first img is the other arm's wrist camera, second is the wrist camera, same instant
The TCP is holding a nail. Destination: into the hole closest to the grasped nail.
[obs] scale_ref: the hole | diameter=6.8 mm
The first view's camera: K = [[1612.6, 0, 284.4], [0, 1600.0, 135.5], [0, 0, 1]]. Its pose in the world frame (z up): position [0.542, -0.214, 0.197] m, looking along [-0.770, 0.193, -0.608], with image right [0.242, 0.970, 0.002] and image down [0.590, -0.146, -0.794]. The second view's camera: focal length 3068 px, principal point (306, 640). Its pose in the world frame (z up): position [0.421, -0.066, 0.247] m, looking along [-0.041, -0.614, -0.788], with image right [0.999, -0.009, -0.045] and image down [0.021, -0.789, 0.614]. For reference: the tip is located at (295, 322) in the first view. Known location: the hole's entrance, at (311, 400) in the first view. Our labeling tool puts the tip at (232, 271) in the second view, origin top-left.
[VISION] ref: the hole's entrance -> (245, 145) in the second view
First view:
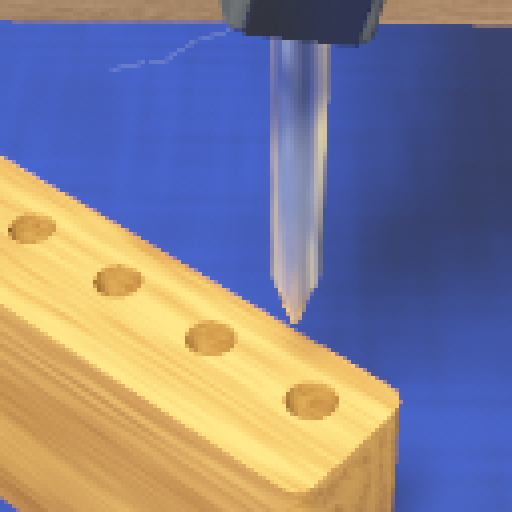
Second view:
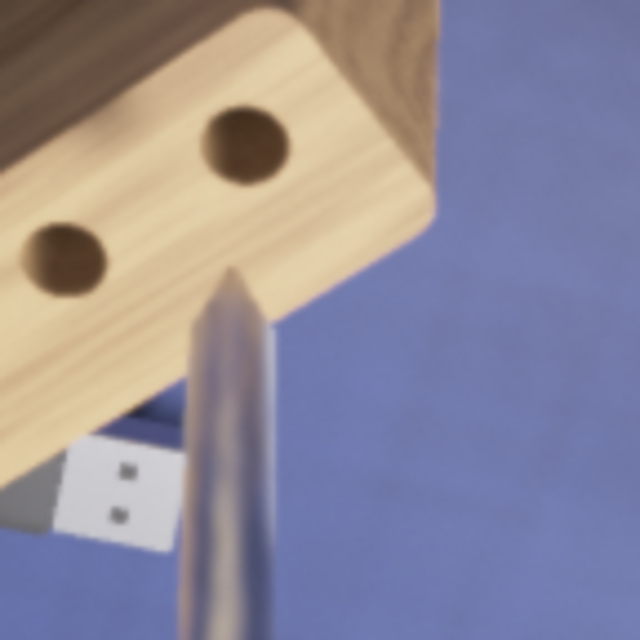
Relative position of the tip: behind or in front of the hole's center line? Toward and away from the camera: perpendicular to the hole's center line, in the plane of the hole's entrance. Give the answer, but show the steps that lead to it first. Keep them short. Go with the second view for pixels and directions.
The second view: tip at (232, 271), hole at (245, 145)
The first view: tip at (295, 322), hole at (311, 400)
Let g be the gap along the axis, d the offset away from the second view's camera, and s the offset to the right in the second view
s ≈ 0.2 mm
In the second view it looks 8.8 mm out along the axis: 0.48 g + 0.87 d = 8.8
In the first view it looks 9.4 mm out along the axis: 0.68 g - 0.1 d - 0.72 s = 9.4
Solving: g = 14.4 mm, d = 2.2 mm
Answer: Behind
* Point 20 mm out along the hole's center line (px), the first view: (313, 285)
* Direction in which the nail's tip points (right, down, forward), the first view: [-0.01, 0.76, 0.65]
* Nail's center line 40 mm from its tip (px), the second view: (226, 617)
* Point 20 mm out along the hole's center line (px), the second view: (227, 287)
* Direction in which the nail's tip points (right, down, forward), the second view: [-0.01, -0.62, 0.79]
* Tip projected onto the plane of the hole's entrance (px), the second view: (244, 171)
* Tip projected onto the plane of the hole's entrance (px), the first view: (294, 403)
